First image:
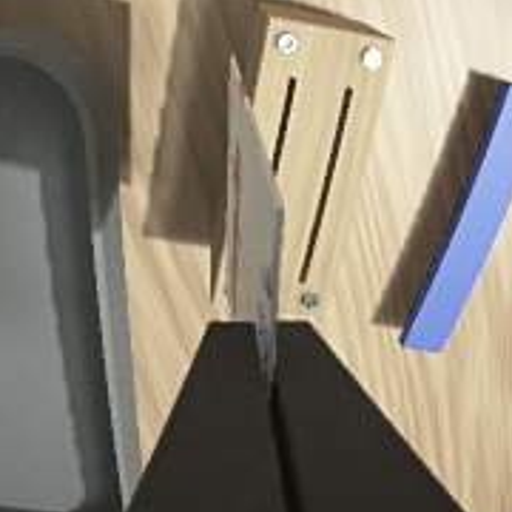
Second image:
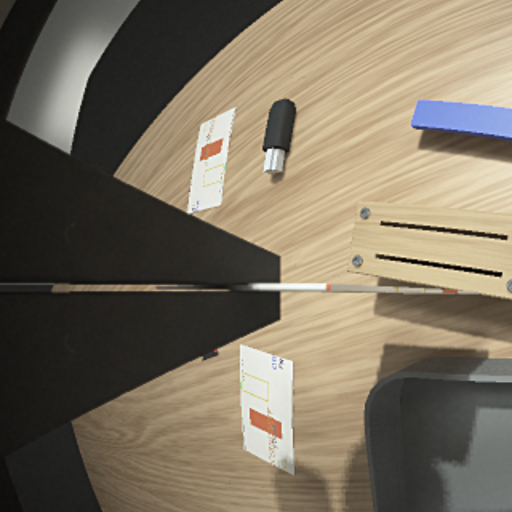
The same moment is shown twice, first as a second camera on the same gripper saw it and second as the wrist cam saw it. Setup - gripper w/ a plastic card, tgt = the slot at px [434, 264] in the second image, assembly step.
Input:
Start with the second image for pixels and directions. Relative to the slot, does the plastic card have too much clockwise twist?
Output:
No.
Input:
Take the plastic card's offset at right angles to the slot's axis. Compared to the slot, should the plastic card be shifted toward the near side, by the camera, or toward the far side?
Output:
Toward the near side, 6.1 mm.
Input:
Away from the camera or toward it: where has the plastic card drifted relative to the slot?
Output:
Away from it
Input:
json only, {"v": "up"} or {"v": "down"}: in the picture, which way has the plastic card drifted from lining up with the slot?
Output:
{"v": "down"}
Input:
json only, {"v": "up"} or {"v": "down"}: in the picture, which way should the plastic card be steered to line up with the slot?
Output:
{"v": "up"}
